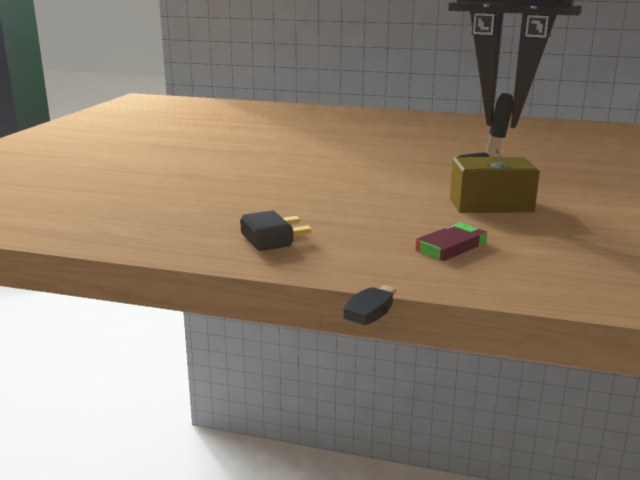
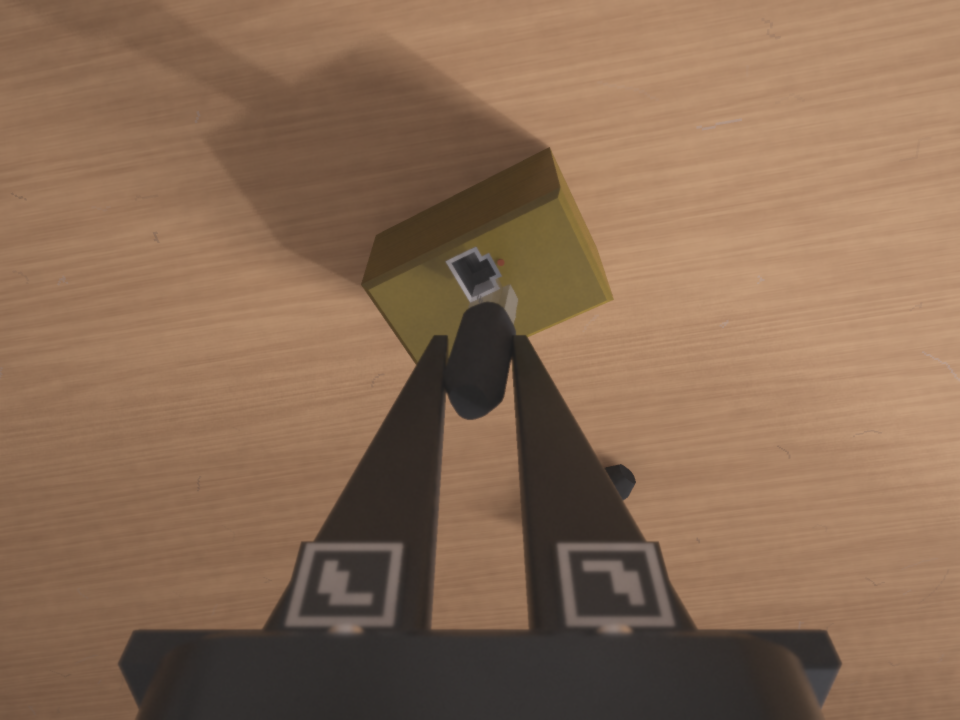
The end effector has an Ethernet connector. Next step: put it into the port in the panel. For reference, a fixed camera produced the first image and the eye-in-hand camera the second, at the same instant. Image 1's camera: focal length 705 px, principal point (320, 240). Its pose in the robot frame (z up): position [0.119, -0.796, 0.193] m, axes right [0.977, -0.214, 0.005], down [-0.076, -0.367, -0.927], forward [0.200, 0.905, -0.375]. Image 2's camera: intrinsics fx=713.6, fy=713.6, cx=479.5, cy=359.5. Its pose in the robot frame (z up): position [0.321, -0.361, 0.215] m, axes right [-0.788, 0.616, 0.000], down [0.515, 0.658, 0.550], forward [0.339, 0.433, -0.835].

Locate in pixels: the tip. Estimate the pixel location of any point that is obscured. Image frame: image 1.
(492, 153)
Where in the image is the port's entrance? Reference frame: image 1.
(498, 165)
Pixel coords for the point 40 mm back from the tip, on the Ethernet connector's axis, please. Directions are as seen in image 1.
(504, 104)
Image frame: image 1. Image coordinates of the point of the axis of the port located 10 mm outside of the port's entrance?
(500, 153)
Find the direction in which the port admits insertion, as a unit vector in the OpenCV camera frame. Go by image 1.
[0.00, 0.93, 0.38]
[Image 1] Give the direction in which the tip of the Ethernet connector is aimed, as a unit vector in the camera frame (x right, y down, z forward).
[-0.12, 0.89, 0.44]
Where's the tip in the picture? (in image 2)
(496, 298)
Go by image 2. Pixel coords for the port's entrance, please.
(473, 275)
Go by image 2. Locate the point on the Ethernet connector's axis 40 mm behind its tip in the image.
(475, 381)
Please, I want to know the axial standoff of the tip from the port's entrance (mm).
9 mm
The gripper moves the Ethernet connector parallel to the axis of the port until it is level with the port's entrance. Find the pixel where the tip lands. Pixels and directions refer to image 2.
(495, 283)
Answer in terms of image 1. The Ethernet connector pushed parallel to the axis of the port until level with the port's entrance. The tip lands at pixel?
(491, 163)
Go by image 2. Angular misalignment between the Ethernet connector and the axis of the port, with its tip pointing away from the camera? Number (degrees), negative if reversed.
1
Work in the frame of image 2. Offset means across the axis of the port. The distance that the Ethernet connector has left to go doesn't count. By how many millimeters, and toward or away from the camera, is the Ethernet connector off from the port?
3 mm away from the camera.
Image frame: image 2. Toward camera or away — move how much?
3 mm toward the camera.
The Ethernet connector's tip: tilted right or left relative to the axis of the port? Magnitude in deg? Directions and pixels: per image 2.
Right, 8°
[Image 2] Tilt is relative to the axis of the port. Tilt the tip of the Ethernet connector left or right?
Left
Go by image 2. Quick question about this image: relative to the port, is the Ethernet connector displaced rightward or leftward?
It's displaced rightward.
